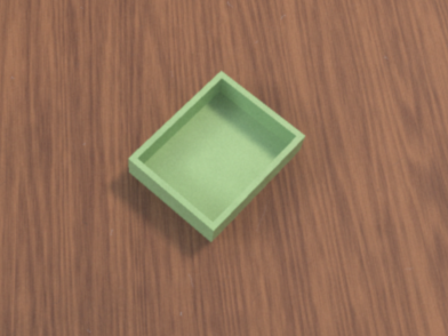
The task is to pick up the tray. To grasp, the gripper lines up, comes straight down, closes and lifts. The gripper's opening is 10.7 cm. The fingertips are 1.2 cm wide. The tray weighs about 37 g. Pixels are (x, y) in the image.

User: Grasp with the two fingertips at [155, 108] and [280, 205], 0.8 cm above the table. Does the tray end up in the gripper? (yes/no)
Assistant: yes
